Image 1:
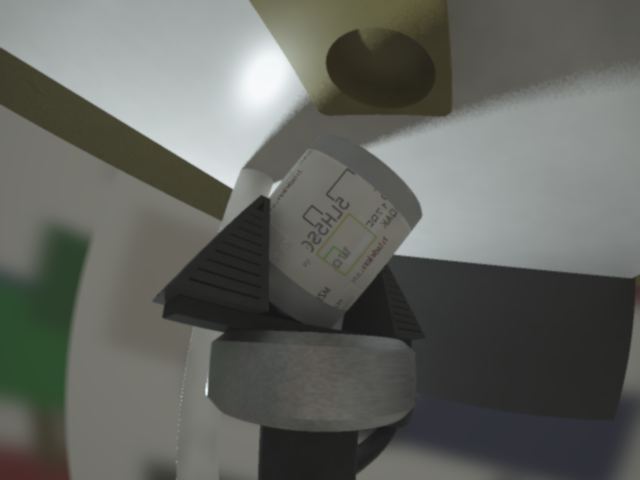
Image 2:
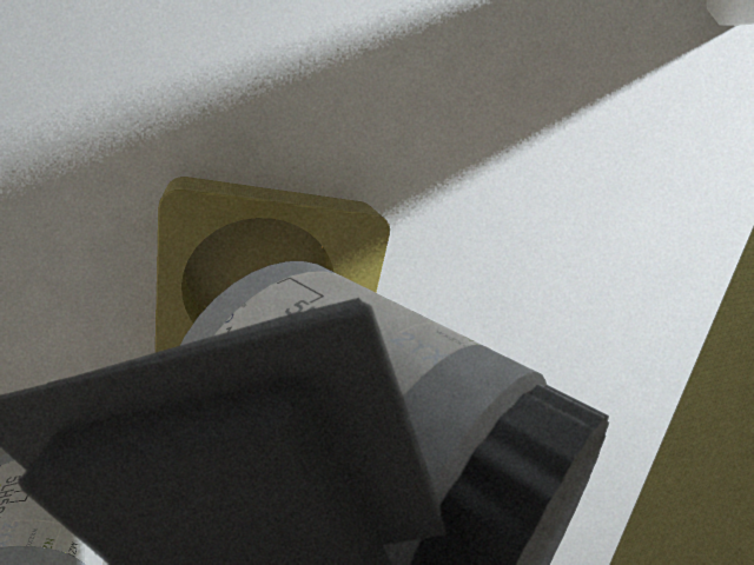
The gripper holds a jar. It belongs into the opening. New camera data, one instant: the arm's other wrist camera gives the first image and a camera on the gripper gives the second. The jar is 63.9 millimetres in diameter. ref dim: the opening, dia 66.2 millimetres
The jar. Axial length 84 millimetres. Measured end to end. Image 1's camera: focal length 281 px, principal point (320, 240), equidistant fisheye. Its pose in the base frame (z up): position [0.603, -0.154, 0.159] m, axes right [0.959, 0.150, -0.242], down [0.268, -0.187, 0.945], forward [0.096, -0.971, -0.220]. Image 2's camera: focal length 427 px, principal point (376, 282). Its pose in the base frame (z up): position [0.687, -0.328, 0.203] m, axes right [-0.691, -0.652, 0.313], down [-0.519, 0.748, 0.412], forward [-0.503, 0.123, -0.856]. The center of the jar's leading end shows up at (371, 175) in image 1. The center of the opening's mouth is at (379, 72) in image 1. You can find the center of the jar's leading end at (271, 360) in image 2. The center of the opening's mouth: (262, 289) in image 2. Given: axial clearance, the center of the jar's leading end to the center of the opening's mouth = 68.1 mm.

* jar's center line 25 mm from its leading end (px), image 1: (340, 214)
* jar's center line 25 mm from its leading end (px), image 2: (326, 402)
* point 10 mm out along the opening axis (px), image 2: (264, 299)
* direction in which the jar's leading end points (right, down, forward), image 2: [-0.73, -0.34, 0.59]
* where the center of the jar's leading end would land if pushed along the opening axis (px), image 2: (255, 271)
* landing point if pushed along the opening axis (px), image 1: (388, 82)
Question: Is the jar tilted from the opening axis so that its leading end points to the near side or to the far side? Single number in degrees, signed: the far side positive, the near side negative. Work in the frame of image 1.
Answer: -13
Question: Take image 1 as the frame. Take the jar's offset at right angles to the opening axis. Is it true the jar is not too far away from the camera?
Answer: No
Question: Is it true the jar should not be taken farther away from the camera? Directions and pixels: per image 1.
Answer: Yes
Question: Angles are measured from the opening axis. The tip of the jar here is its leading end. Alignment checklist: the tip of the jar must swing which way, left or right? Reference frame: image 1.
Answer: left
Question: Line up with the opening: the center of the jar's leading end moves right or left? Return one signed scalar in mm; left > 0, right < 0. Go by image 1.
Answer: 6.3
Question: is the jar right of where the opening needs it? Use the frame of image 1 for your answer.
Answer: yes
